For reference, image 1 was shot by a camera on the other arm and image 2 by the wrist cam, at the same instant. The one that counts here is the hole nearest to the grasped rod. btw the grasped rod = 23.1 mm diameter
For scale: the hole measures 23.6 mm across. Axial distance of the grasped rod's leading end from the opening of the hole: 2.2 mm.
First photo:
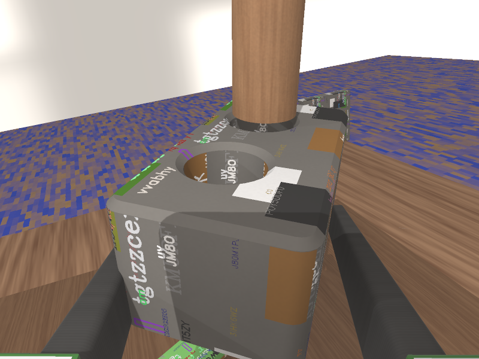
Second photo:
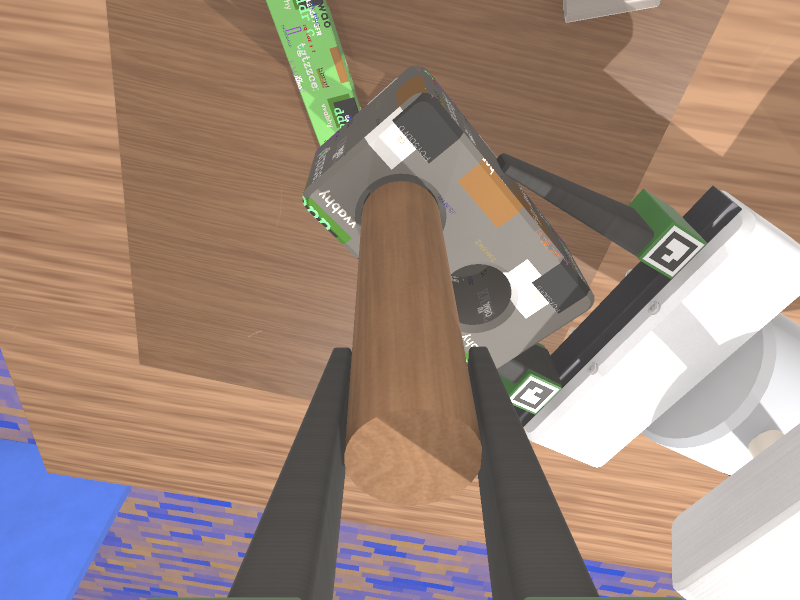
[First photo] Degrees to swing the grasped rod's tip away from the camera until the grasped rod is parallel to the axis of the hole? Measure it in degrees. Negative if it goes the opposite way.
0

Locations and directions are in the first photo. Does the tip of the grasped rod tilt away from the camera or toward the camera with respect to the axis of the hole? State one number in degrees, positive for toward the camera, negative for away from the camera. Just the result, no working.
0

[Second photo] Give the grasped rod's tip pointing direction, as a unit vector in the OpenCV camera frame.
[-0.02, -0.54, 0.84]

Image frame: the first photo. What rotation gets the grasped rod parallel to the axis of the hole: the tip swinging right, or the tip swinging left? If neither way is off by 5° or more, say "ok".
ok

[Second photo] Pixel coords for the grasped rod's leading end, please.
(400, 217)

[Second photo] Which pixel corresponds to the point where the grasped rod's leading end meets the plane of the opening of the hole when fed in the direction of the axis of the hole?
(400, 214)

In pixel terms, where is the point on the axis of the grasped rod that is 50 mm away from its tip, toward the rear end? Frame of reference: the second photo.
(405, 312)

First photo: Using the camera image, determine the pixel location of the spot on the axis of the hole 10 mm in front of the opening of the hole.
(263, 91)

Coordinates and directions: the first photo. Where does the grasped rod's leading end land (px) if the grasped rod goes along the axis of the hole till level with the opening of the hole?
(263, 118)

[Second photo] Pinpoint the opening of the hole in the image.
(400, 217)

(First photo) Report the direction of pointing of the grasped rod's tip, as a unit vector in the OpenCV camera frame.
[0.00, 0.88, 0.48]

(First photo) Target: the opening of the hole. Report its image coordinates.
(261, 118)

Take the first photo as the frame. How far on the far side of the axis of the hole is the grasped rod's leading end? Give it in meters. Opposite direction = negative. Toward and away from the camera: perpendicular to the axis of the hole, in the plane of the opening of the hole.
0.0006

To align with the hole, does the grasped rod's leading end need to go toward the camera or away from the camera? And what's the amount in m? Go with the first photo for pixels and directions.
toward, 0.0006 m

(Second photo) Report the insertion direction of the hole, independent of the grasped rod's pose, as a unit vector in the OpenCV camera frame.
[-0.02, -0.53, 0.85]

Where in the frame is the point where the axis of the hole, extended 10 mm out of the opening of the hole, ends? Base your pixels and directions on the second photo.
(401, 232)

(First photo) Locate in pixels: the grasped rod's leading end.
(264, 112)

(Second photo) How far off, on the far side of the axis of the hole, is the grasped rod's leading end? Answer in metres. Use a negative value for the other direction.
-0.0009

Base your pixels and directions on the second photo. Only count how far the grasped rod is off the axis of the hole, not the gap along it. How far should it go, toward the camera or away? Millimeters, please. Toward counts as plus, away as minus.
-0.9 mm
